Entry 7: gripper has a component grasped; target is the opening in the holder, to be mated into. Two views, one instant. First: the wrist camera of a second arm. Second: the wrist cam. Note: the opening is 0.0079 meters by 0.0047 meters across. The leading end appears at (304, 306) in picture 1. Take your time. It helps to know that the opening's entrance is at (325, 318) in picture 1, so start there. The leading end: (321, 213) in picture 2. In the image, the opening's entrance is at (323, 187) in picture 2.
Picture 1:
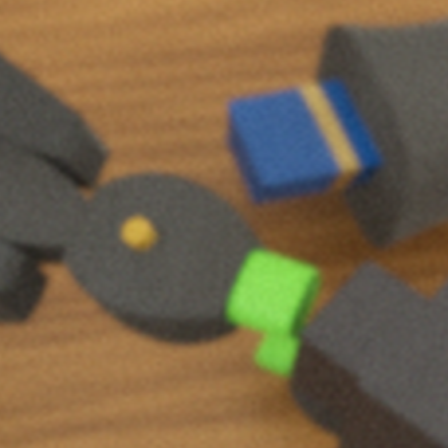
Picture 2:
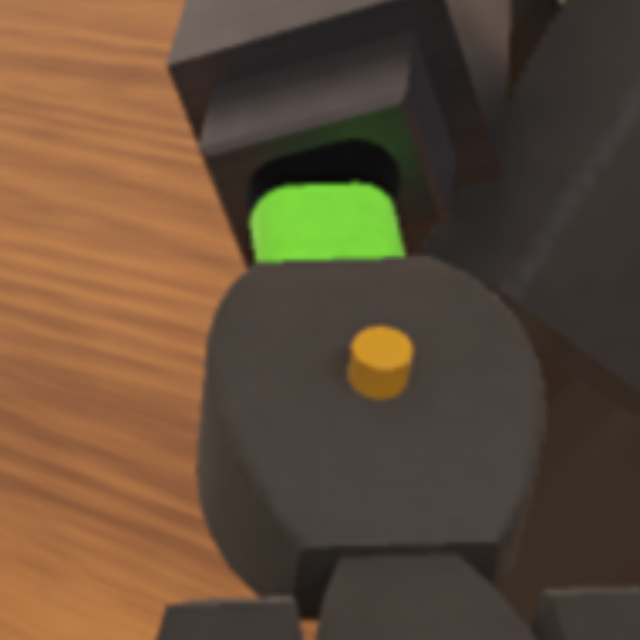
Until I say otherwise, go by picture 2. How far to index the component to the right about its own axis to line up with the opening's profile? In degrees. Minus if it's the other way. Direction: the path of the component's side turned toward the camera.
-23.2

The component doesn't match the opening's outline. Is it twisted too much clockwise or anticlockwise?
clockwise

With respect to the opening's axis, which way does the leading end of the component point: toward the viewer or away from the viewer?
Toward

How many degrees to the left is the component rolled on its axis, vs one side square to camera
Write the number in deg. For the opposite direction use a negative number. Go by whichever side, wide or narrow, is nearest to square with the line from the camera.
-13.7

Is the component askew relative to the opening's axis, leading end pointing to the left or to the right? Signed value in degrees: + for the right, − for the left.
-13.5

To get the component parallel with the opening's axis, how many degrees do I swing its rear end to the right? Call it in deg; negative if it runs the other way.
-13.5

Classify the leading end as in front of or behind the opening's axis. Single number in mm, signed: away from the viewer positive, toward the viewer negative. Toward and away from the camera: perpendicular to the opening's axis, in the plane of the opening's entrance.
0.2
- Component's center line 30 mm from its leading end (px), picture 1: (39, 214)
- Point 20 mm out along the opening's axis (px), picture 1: (152, 201)
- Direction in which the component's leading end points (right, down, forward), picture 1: [0.79, 0.23, -0.57]
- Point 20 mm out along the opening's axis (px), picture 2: (286, 412)
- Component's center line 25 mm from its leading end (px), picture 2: (397, 602)
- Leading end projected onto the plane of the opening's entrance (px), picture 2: (324, 191)
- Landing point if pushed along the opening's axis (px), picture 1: (324, 319)
